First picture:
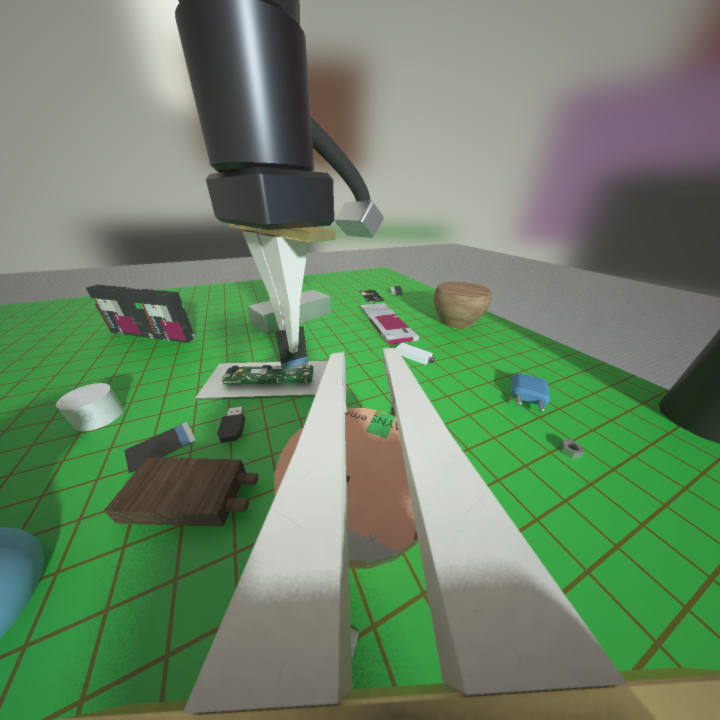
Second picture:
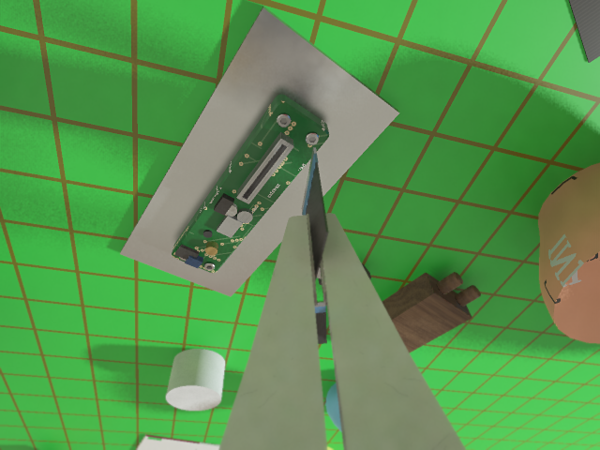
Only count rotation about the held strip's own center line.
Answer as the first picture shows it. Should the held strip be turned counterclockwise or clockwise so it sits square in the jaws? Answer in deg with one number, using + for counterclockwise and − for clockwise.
13
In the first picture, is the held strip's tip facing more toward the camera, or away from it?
away
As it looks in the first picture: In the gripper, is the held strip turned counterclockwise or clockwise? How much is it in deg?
clockwise, 13°
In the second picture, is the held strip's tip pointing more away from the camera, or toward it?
away
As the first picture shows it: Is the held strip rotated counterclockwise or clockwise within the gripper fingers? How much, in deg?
clockwise, 13°
